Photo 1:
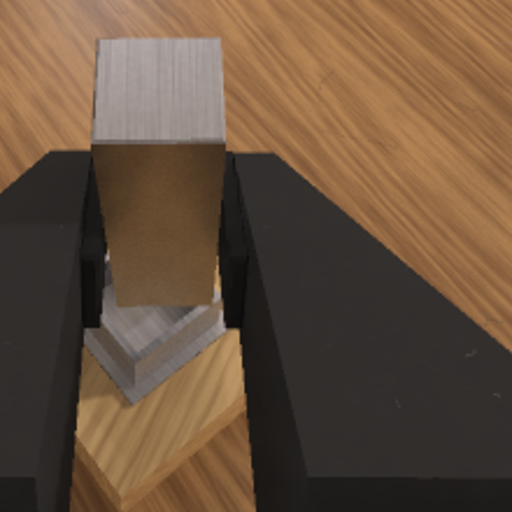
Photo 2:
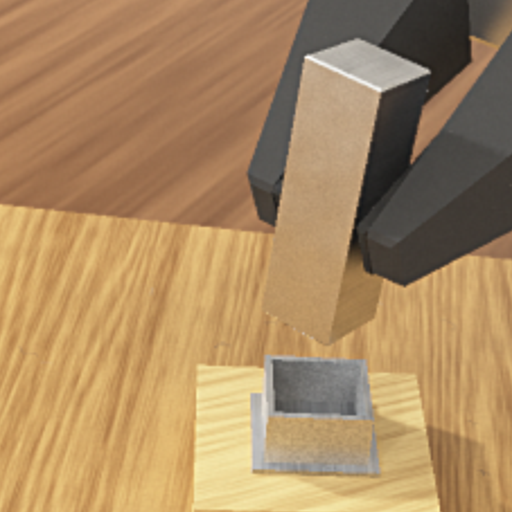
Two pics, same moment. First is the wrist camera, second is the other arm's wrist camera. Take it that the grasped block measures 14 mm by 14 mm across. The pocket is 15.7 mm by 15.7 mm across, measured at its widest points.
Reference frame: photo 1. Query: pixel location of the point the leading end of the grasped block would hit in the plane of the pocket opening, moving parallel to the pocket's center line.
(162, 299)

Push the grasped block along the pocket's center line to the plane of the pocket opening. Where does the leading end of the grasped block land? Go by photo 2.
(312, 375)

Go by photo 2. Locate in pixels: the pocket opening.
(318, 387)

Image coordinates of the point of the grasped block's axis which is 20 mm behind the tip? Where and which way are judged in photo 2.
(339, 212)

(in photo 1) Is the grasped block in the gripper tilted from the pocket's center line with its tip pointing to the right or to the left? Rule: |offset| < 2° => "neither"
Right

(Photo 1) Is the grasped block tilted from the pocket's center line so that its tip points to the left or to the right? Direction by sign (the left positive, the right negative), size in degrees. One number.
-2.8

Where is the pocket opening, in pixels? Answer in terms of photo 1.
(145, 288)

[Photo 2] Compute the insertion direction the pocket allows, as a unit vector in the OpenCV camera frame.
[-0.11, 0.77, 0.62]

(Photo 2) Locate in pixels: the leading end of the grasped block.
(318, 316)

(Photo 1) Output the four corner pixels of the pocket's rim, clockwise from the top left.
(78, 281), (152, 229), (212, 295), (136, 353)

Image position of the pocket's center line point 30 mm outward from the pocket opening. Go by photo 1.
(149, 187)

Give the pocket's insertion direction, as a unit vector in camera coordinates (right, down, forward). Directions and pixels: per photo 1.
[-0.04, 0.64, 0.77]

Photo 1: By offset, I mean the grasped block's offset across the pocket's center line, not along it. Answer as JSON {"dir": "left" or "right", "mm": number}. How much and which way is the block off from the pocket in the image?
{"dir": "right", "mm": 2.9}

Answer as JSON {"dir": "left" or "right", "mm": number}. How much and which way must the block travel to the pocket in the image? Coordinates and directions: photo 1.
{"dir": "left", "mm": 2.9}

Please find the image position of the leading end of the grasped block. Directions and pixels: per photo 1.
(164, 262)

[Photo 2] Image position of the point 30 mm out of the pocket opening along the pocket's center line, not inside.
(333, 237)

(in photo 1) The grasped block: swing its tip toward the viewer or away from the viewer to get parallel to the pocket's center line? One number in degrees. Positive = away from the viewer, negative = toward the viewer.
-4.3

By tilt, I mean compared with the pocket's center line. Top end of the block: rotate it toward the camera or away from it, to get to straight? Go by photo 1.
Away

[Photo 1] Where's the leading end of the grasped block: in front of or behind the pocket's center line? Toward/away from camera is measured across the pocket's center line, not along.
In front
